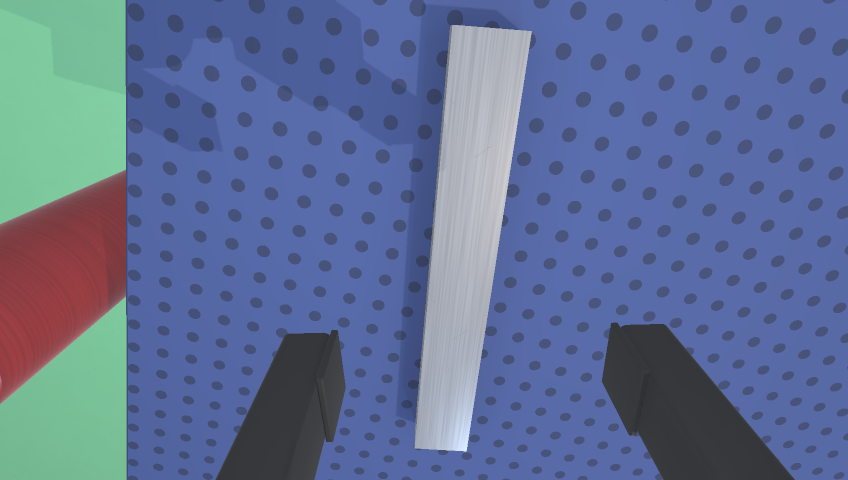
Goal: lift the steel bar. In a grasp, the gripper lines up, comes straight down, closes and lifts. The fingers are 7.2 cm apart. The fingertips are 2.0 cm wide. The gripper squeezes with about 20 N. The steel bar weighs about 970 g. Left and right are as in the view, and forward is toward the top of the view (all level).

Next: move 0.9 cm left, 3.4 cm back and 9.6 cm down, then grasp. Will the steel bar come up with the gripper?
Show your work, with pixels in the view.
Open fingertips: (362, 290) and (506, 286)
Their height above the table: 1.1 cm
Way in: clear.
The fingers overlap it by 0.8 cm from their tips.
Width at the pads: 3.1 cm
Once gripped, the pads press on it about 5° from head-on.
Weight: about 970 g
Center of mass: (459, 273), 0.7 cm horizontally from the middle of where it's gripped
The pads can hold that.
Answer: Yes

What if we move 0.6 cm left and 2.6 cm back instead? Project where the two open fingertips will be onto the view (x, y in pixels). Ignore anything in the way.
(329, 429) and (571, 423)

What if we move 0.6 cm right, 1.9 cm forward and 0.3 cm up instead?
(357, 305) and (645, 297)
